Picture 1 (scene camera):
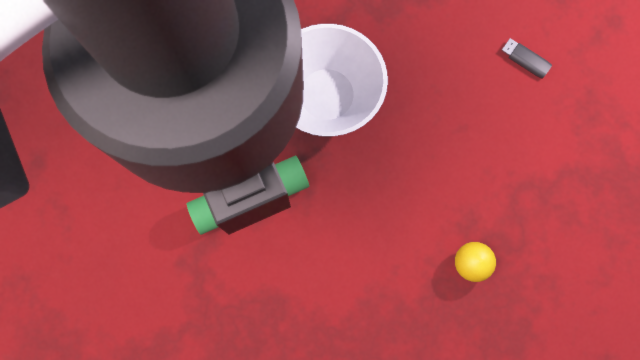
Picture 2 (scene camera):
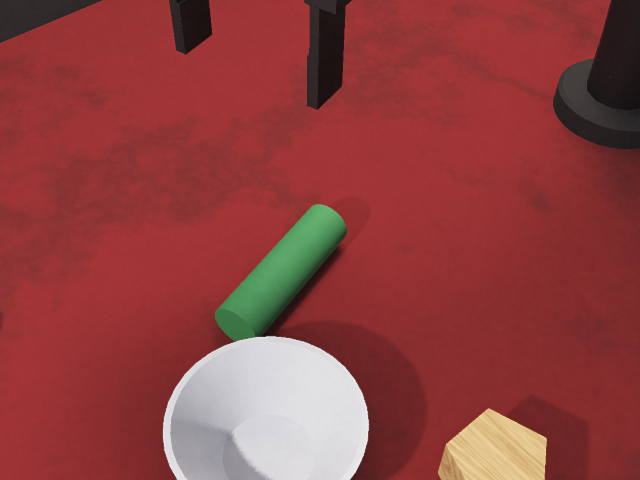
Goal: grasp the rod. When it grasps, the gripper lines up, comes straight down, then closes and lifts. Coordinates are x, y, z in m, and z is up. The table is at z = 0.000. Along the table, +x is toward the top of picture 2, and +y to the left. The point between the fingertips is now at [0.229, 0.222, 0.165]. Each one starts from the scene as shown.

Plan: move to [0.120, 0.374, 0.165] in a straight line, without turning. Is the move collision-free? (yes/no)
yes

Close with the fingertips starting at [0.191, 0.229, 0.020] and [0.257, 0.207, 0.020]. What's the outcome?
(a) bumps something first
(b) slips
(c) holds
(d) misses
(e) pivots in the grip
a

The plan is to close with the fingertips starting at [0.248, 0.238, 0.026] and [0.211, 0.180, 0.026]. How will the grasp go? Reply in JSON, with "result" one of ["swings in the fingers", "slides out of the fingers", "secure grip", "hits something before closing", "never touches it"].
{"result": "slides out of the fingers"}

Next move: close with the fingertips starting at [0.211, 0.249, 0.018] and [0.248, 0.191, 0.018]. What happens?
A finger hits the rod on the way in.

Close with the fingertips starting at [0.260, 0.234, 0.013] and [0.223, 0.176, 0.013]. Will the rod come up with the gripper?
Yes.
